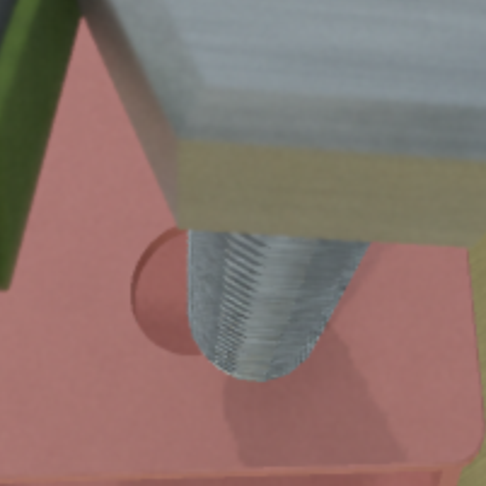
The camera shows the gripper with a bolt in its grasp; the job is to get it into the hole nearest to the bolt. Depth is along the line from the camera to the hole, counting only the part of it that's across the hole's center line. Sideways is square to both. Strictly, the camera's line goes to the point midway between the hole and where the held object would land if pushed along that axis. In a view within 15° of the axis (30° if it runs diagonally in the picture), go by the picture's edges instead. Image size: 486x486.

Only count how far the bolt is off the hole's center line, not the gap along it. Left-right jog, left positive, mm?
7 mm
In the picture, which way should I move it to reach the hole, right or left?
left
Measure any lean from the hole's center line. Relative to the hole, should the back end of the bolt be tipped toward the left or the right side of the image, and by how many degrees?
Toward the left side, 6 degrees
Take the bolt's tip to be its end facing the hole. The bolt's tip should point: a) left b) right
b
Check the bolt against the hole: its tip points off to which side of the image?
Left
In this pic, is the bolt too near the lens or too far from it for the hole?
Too near
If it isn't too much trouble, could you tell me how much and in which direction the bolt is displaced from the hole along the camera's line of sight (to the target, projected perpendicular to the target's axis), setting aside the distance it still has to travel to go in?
9 mm toward the camera
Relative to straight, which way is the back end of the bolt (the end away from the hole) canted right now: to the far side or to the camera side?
Camera side
